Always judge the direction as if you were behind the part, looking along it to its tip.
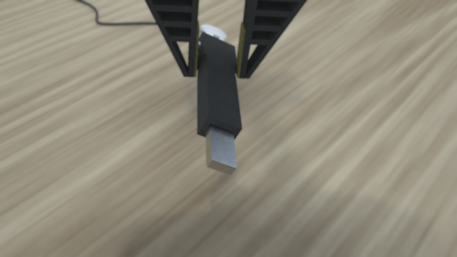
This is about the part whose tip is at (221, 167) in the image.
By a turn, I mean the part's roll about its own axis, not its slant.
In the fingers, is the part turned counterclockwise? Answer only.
Yes
